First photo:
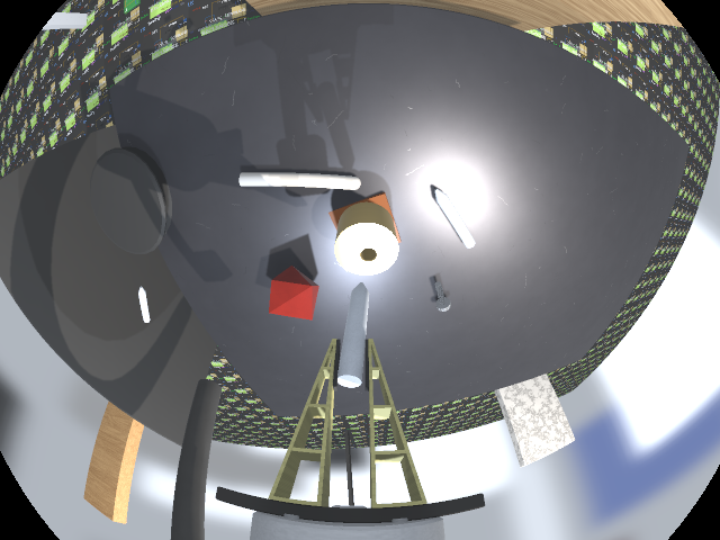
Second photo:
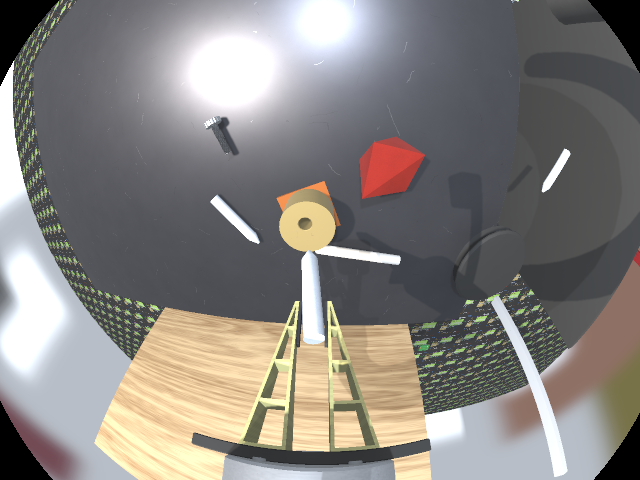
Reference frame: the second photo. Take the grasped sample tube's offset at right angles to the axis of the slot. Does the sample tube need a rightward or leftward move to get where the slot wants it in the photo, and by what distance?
Leftward, 6.3 mm

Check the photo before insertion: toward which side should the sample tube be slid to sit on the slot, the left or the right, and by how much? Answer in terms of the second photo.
The left, 6.3 mm

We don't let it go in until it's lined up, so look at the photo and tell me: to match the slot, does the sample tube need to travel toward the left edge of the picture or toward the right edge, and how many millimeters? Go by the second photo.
Toward the left edge, 6.3 mm

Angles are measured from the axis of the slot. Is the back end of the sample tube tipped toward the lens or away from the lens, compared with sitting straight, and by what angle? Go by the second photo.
Away from the lens, 4°

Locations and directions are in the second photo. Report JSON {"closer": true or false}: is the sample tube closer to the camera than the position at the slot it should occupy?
{"closer": false}

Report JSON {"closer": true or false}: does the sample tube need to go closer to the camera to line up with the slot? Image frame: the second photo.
{"closer": true}

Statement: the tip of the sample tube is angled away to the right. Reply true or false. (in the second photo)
false

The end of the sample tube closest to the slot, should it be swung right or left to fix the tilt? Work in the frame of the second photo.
It should be swung right.

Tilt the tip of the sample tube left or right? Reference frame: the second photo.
Right
